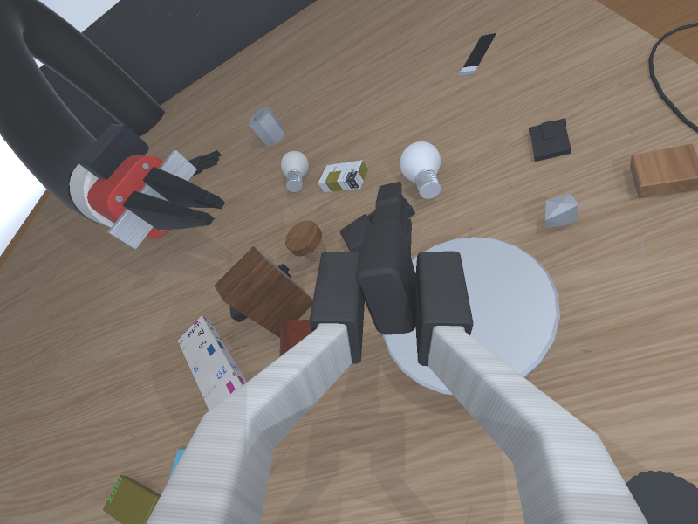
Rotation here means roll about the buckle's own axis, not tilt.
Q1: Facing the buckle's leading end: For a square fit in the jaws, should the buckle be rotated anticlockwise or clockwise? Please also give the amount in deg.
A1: anticlockwise, 14°
